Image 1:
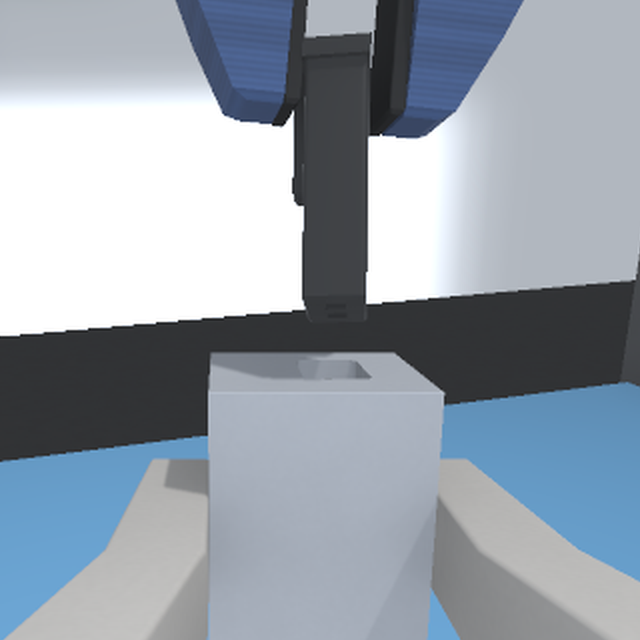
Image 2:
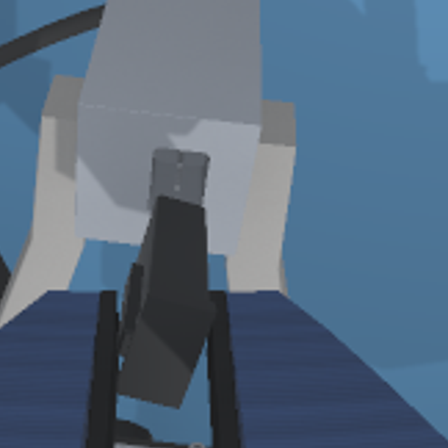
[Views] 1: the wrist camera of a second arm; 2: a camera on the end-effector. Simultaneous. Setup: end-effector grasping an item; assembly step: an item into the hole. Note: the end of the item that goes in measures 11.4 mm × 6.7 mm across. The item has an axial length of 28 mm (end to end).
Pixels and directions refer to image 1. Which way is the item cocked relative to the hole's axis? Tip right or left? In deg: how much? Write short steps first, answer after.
Tip at [335, 311]
20 mm back along its center line: [337, 134]
If it were straight, that would be at [342, 115]
The difference has a component of 4.3 px left
At about 9.44 px/mm, that's 4.3 / 9.44 = 0.5 mm
Its tail end leans asin(0.5 / 20) = 1° that way, so its tip points right
So: right, 1°
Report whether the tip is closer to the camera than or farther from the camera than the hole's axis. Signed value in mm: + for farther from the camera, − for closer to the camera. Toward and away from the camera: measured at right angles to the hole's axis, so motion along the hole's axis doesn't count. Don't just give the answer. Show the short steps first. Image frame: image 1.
Image 1: tip at [335, 311], hole at [331, 369]
Image 2: tip at [170, 237], hole at [177, 184]
Let g be the gap along the axis, d the offset away from image 1's camera, and s the offset to the right in image 1
s ≈ 0.3 mm
In image 1 it looks 6.3 mm out along the axis: 0.98 g + 0.17 d = 6.3
In image 2 it looks 7.1 mm out along the axis: 0.67 g - 0.73 d + 0.11 s = 7.1
Solving: g = 7.0 mm, d = -3.3 mm
So: -3.3
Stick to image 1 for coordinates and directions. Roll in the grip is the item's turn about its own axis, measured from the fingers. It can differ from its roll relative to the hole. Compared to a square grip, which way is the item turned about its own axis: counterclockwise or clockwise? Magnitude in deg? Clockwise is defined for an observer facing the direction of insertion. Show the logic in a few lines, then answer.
Across its tip, its midline runs from [305, 311] to [367, 310]
Square in the fingers, that would run from [305, 309] to [365, 312]
So it's rolled about 16° clockwise
So: clockwise, 16°
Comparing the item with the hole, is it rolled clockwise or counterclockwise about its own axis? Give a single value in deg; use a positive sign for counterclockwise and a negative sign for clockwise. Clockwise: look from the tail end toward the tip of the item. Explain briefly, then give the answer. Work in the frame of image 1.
Across its tip, its midline runs from [305, 311] to [367, 310]
Matched to the hole, that would run from [305, 310] to [366, 312]
So it's rolled about 10° clockwise
So: -10
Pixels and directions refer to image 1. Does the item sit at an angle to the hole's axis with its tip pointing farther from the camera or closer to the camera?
closer
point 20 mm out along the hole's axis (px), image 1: [337, 187]
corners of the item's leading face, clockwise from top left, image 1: [300, 298], [366, 297], [367, 322], [308, 323]
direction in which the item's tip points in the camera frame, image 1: [-0.02, 1.00, -0.08]
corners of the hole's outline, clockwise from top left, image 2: [153, 146], [210, 153], [200, 218], [147, 212]
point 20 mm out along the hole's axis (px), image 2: [165, 296]
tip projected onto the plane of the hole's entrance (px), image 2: [174, 201]
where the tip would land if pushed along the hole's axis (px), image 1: [333, 374]
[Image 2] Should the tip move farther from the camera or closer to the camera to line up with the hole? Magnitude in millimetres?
closer, 3.3 mm
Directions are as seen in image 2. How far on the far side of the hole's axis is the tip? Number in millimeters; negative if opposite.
3.3
